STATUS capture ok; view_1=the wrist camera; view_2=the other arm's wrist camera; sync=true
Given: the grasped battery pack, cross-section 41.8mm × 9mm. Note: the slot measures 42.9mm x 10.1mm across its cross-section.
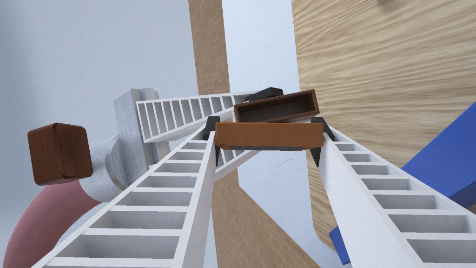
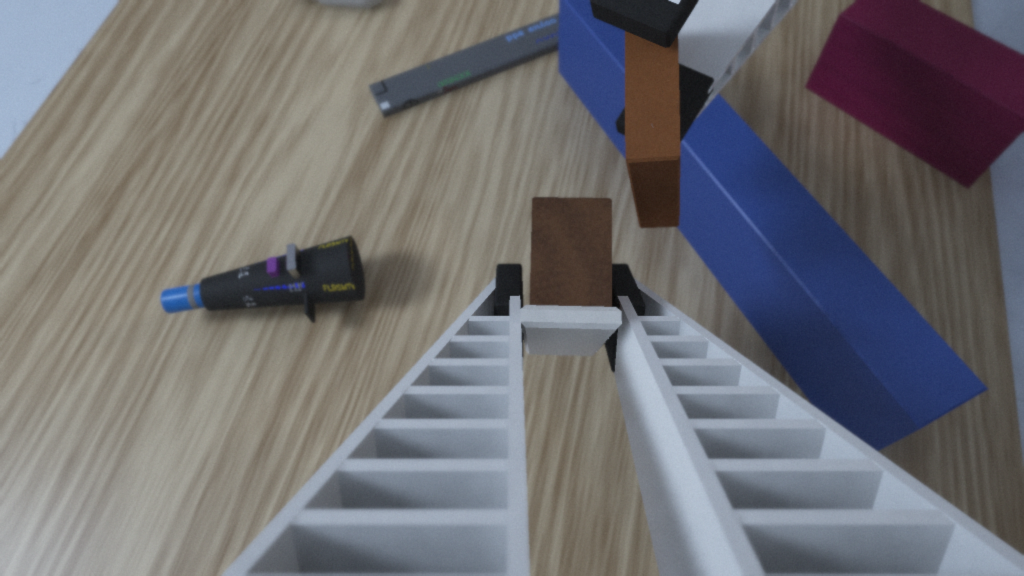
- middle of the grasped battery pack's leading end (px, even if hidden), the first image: (262, 142)
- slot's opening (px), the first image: (276, 108)
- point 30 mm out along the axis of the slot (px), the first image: (284, 97)
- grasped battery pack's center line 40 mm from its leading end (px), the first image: (267, 135)
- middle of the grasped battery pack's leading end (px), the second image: (656, 199)
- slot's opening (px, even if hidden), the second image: (566, 233)
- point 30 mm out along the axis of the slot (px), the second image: (568, 105)
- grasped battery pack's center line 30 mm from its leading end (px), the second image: (654, 59)
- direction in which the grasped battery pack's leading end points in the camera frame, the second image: [-0.03, 0.98, -0.18]
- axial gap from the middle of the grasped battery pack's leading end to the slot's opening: 0.37 cm
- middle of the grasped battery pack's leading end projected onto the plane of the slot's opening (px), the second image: (656, 217)
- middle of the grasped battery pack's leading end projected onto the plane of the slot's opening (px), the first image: (261, 142)

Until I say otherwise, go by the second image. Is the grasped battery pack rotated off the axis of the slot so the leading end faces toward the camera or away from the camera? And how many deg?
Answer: away, 1 degree

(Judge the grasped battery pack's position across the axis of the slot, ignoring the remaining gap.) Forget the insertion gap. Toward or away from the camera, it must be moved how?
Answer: Away from the camera

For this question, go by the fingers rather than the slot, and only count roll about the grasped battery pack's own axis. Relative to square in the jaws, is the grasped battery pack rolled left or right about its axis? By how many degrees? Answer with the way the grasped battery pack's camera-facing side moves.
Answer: 0 degrees

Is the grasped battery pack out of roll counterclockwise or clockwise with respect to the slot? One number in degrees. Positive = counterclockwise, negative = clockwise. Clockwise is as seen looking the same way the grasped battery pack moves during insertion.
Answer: -12

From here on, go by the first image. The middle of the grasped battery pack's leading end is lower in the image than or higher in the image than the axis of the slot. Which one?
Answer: lower
